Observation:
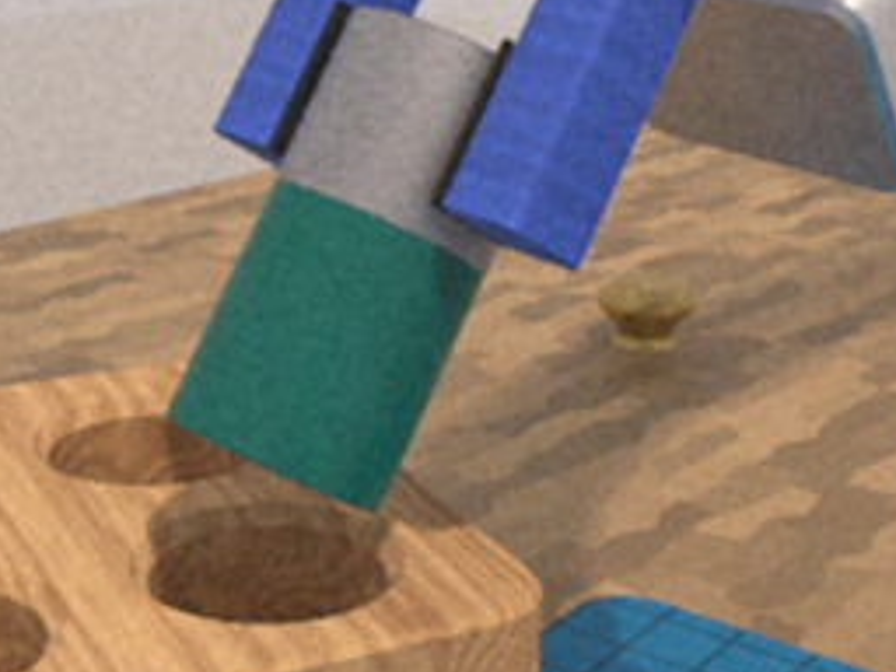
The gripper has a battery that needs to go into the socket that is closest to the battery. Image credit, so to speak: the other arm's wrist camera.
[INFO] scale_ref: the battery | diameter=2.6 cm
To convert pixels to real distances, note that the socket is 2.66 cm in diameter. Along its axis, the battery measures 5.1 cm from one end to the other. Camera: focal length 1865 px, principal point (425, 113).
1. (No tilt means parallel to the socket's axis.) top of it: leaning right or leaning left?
right
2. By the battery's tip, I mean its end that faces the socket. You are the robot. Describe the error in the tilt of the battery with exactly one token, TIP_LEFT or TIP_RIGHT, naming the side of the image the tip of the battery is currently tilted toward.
TIP_LEFT
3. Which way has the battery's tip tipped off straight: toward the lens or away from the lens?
Toward the lens, by 19.3°.
